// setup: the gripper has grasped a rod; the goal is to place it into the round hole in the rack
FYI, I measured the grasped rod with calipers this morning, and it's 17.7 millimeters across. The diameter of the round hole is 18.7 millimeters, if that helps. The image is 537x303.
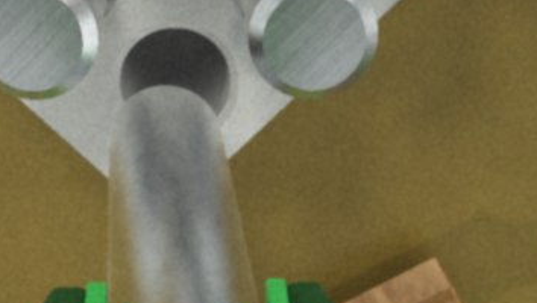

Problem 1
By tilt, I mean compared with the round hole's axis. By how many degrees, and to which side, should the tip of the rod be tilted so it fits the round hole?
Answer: 2.6° to the right
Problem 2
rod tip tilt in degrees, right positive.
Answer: -2.6
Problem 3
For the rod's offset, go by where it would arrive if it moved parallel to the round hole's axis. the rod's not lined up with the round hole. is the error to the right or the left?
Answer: to the left
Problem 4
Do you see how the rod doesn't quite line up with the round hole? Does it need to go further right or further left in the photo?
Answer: It needs to go further right.
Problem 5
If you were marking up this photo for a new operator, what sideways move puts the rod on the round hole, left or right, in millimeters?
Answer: Right, 1.6 mm
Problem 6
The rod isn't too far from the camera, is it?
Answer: Yes, it is.
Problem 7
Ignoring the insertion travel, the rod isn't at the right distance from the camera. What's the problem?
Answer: It's too far from the camera.
